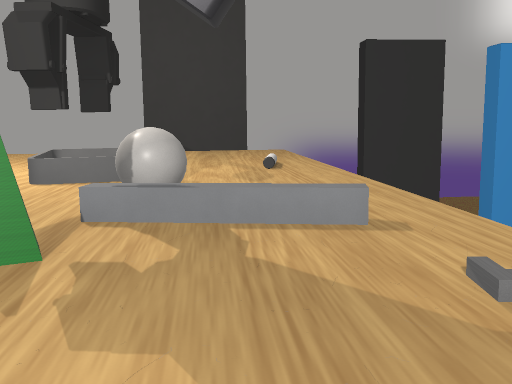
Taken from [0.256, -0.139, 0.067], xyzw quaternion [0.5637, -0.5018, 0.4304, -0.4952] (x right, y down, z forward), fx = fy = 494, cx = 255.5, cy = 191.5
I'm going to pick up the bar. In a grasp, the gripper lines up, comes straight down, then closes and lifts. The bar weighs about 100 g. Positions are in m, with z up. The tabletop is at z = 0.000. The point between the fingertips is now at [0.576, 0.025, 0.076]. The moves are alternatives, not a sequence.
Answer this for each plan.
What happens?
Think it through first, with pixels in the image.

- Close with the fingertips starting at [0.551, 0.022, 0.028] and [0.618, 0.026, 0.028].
Open fingertips: [64, 185] and [103, 174]
Their height above the table: 0.028 m
Way in: clear.
Between the pads: nothing. They close 0.004 m short of it.
Answer: The fingers miss it, and close on air.

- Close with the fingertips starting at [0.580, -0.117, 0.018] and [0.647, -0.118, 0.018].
Open fingertips: [285, 196] and [291, 183]
Their height above the table: 0.018 m
Way in: a finger hits the bar at [300, 188].
Answer: A finger hits the bar on the way in.

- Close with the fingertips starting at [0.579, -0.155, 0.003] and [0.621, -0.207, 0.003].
Open fingertips: [342, 218] and [412, 208]
Their height above the table: 0.003 m
Way in: a finger hits the bar at [345, 188].
Answer: A finger hits the bar on the way in.
